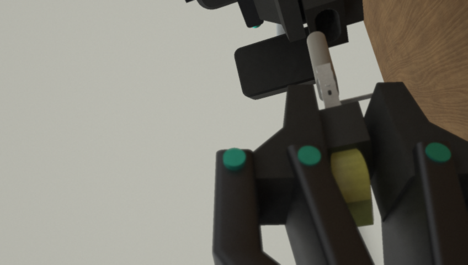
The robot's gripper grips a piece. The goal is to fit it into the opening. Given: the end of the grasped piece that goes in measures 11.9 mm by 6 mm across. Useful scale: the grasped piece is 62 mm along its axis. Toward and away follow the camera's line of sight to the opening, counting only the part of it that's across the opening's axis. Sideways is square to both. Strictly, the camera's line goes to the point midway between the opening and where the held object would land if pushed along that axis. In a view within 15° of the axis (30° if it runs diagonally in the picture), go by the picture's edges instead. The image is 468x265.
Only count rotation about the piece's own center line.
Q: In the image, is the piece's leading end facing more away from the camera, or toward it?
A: Away

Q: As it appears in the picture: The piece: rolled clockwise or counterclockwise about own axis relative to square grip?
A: Counterclockwise

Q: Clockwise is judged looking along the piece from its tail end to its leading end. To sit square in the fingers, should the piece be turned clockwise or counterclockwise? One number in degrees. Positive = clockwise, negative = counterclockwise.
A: 17

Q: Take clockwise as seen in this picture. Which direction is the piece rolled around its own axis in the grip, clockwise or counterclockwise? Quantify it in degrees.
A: 17 degrees counterclockwise
